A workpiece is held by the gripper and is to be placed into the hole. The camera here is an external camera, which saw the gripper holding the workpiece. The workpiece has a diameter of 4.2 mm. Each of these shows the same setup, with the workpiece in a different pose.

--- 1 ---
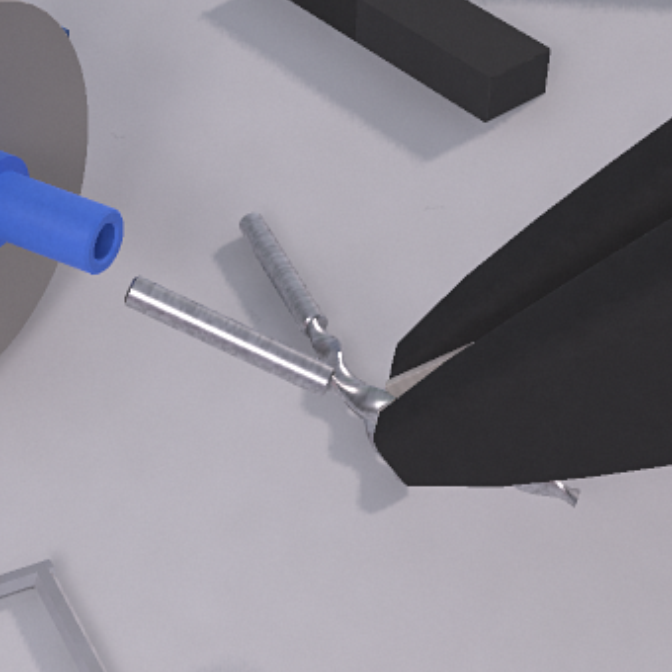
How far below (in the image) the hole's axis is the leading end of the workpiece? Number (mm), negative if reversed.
5
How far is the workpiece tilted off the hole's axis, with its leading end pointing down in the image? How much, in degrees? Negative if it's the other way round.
-4
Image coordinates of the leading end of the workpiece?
(129, 289)
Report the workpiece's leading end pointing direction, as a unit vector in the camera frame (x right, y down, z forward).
[-0.91, -0.42, 0.02]

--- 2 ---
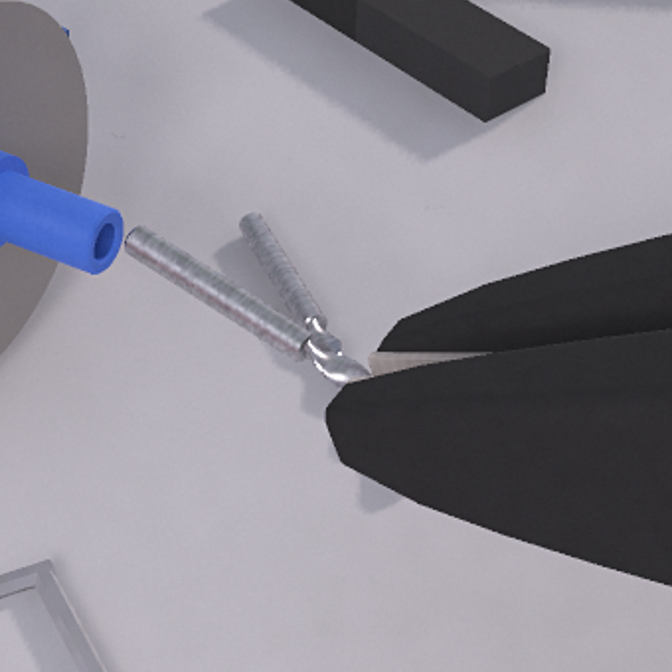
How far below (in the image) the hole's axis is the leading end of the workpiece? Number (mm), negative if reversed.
-2
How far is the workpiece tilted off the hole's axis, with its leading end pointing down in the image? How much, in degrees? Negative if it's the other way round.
-11
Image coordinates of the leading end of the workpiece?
(132, 237)
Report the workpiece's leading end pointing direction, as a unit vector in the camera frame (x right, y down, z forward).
[-0.80, -0.53, 0.27]

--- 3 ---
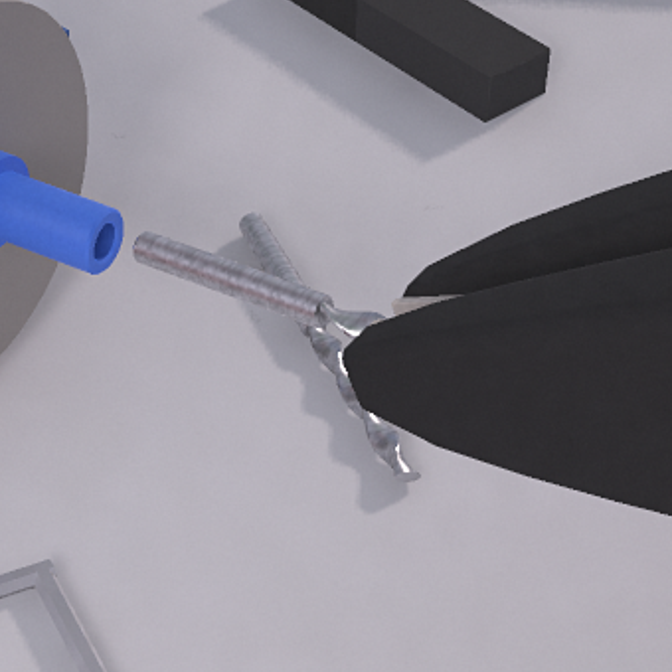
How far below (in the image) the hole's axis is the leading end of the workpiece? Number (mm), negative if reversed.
-1
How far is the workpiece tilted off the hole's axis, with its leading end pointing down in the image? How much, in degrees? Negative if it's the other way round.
0
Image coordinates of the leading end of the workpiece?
(140, 245)
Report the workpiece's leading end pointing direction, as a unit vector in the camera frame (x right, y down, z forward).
[-0.83, -0.34, 0.44]

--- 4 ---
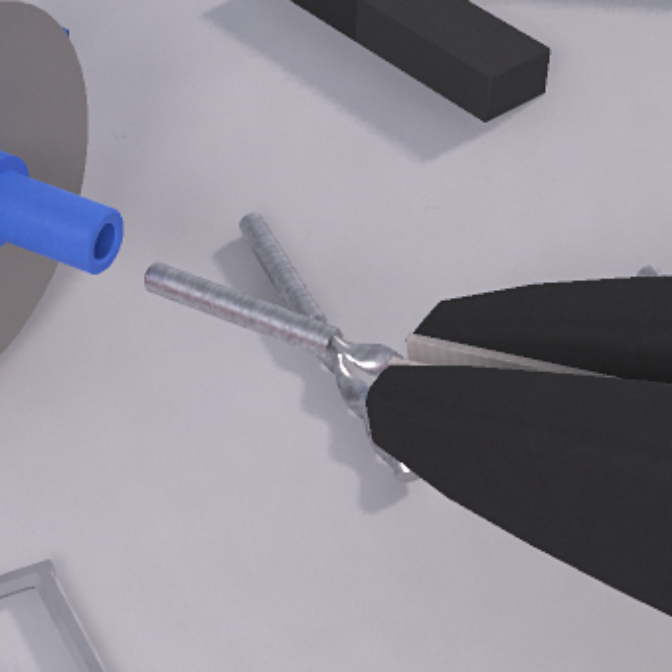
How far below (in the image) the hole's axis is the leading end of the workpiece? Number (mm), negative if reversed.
2
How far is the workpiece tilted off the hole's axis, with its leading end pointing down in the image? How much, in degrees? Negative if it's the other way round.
0
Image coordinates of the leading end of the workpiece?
(150, 275)
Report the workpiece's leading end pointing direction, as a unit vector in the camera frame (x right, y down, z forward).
[-0.87, -0.35, 0.35]

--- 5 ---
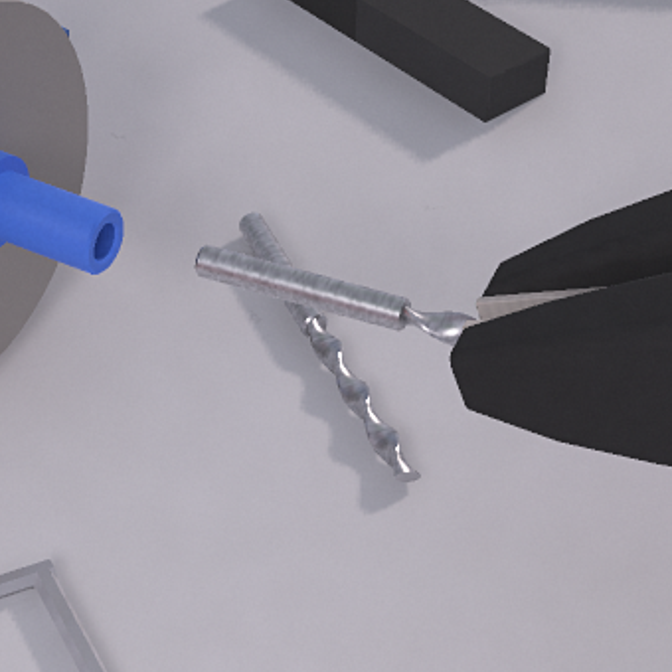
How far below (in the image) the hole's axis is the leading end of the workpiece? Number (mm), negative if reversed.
-2
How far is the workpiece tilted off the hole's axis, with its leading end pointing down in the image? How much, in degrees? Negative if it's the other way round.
5
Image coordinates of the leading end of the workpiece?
(200, 259)
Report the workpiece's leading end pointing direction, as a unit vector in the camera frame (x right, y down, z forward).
[-0.92, -0.28, 0.27]

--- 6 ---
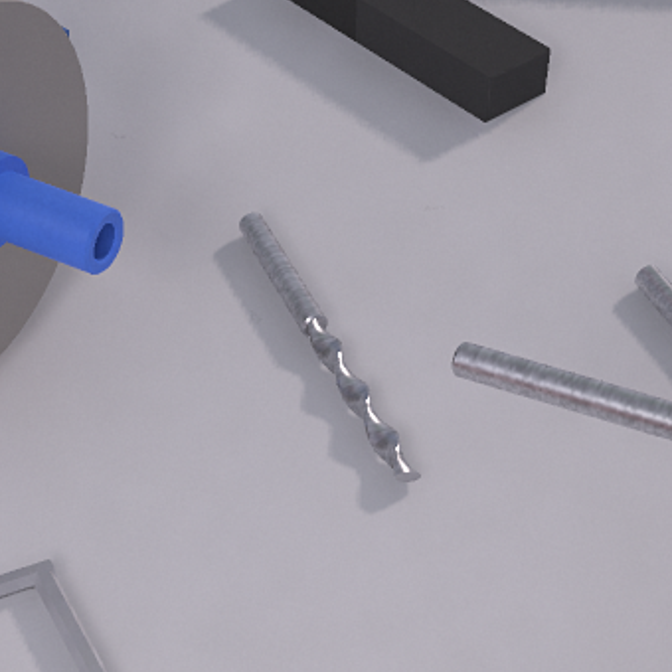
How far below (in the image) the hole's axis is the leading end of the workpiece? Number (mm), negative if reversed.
-2
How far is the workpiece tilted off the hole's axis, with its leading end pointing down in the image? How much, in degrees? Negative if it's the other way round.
4
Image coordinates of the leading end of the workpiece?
(457, 358)
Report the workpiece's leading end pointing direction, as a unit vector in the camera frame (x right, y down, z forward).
[-0.87, -0.29, 0.39]

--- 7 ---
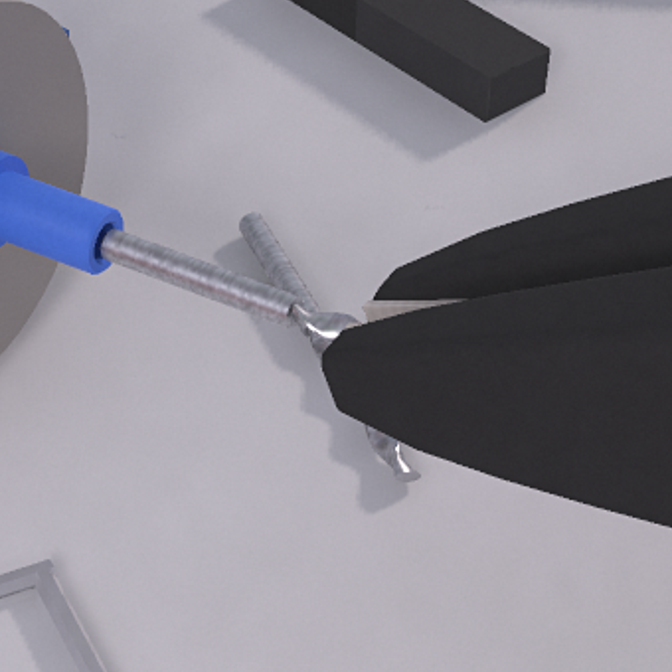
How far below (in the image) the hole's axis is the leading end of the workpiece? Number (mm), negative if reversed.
0
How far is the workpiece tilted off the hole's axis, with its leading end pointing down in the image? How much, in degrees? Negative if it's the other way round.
0
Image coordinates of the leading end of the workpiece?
(107, 243)
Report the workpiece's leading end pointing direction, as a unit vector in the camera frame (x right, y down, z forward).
[-0.87, -0.36, 0.35]

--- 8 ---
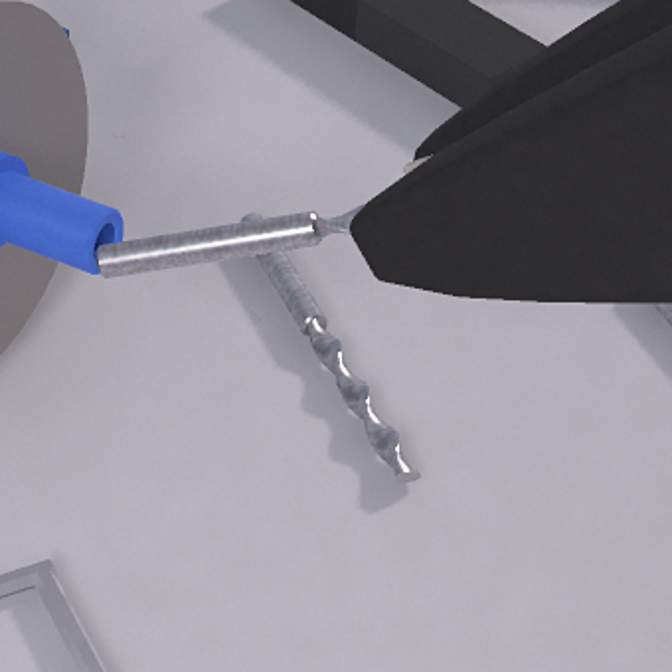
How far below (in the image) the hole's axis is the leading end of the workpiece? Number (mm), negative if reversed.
3
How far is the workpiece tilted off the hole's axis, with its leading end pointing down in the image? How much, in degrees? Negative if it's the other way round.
28
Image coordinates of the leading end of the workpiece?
(100, 262)
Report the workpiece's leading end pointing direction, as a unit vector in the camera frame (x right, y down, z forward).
[-0.97, 0.13, 0.21]
